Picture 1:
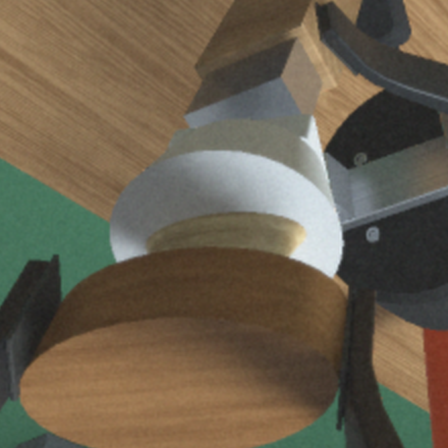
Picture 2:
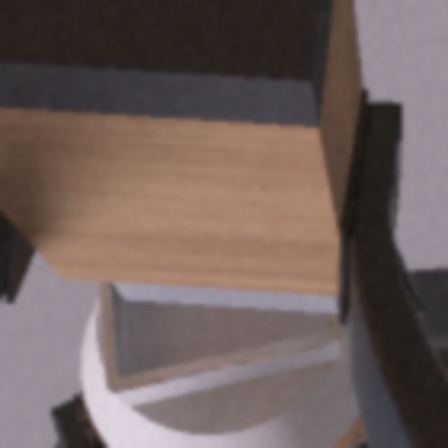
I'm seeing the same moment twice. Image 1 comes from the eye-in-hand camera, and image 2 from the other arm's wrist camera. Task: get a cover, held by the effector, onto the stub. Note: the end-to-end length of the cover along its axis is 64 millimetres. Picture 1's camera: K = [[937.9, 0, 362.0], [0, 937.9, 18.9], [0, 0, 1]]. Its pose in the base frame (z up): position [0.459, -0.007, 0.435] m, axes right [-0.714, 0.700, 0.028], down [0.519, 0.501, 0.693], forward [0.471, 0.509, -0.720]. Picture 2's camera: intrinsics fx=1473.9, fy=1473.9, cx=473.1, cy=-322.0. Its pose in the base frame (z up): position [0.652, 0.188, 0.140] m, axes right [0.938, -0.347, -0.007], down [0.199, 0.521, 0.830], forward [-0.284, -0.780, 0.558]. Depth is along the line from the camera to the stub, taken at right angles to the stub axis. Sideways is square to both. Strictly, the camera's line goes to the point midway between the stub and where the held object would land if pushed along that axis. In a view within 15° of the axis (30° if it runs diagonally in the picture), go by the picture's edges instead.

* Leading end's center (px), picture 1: [252, 158]
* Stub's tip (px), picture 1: [245, 121]
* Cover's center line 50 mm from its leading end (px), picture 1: [196, 326]
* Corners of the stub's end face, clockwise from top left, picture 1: [183, 116], [281, 76], [309, 126], [212, 163]
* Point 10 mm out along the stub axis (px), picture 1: [235, 144]
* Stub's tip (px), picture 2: [240, 247]
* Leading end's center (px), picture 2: [218, 292]
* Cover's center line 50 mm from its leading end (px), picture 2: [246, 371]
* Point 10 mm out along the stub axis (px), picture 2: [248, 267]
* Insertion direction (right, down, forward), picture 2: [0.03, -0.57, -0.82]
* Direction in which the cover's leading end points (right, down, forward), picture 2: [0.05, -0.58, -0.81]
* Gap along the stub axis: 14.4 mm
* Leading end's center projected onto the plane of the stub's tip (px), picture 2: [205, 265]
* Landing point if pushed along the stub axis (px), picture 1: [265, 124]
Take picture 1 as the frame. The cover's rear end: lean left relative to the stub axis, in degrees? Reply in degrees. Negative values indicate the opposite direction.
-2
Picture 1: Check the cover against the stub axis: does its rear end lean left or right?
Right
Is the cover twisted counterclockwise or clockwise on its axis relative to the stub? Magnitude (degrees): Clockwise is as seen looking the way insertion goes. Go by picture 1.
Clockwise, 16°
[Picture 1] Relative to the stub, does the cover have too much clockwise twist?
Yes.
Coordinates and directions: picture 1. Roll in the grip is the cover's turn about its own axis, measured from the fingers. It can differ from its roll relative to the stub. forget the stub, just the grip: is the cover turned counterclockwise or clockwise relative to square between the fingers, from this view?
counterclockwise
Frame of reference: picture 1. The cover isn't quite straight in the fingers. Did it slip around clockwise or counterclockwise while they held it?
It slipped around counterclockwise, 14 degrees.
